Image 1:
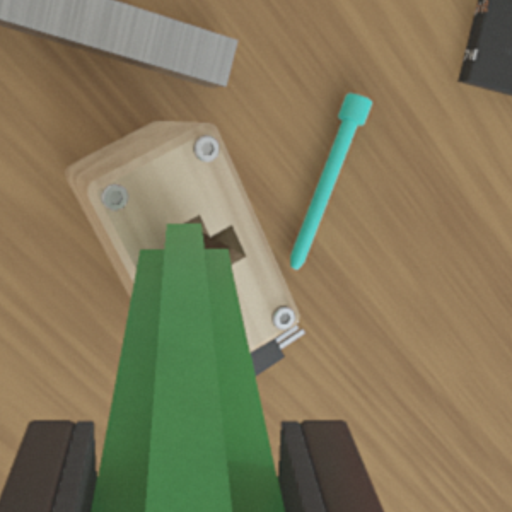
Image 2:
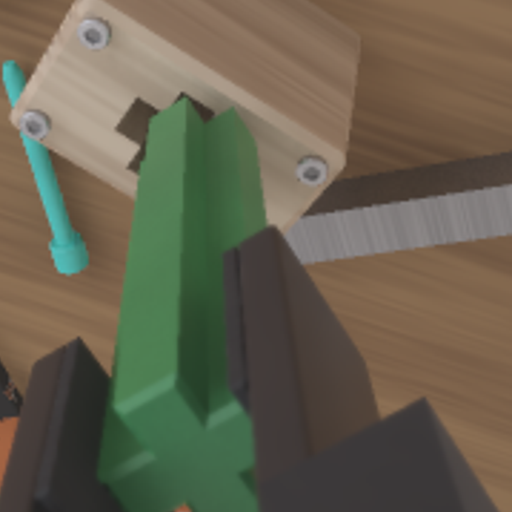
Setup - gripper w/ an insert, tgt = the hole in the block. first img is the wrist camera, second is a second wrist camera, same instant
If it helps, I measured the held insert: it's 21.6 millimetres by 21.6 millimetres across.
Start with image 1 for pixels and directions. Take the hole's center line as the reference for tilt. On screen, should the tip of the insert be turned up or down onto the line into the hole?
down
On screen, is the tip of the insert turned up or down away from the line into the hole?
up
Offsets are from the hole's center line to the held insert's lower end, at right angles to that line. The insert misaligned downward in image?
No
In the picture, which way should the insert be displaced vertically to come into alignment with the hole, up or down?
Down
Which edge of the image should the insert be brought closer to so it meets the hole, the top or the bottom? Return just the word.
bottom
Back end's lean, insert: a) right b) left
b
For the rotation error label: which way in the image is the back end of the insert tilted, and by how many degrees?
Left, 16°
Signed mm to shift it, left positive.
-6.5 mm
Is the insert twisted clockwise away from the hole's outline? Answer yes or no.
Yes
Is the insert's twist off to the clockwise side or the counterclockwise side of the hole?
clockwise
